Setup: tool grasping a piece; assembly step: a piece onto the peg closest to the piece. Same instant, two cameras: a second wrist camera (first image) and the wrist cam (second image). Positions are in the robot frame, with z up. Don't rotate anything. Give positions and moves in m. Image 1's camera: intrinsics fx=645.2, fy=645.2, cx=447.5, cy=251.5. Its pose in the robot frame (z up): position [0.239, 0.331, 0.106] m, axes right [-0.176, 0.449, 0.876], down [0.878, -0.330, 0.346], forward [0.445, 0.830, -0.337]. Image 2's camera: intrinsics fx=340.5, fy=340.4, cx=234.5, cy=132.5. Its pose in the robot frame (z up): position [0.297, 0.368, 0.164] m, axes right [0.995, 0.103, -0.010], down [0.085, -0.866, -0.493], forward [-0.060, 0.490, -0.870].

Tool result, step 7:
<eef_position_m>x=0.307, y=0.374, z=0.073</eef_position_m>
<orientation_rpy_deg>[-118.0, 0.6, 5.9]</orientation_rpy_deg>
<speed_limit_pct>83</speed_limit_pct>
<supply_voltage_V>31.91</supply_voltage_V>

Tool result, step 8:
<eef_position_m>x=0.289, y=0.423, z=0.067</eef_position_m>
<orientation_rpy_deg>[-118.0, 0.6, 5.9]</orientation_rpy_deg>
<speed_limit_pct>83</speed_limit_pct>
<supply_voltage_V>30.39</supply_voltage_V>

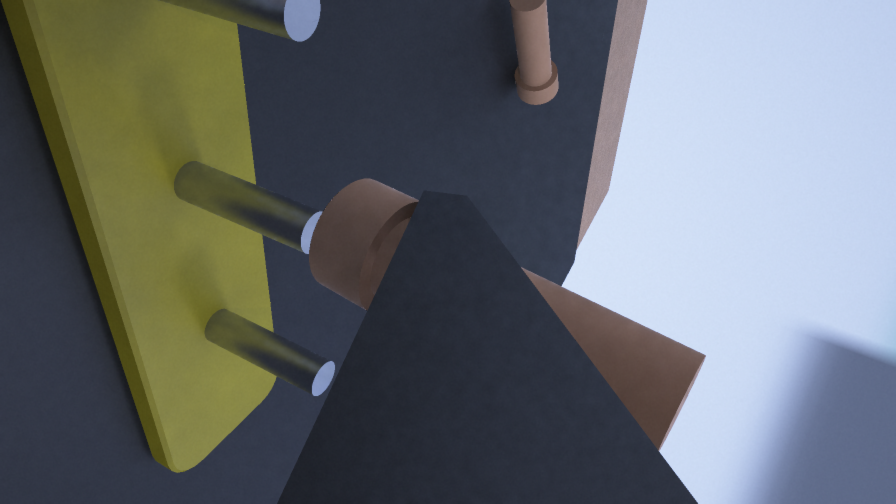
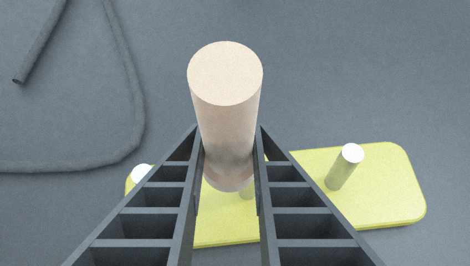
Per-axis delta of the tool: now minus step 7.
x=-0.018, y=0.049, z=-0.006
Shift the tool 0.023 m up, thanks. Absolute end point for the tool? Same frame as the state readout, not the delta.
x=0.289, y=0.423, z=0.090
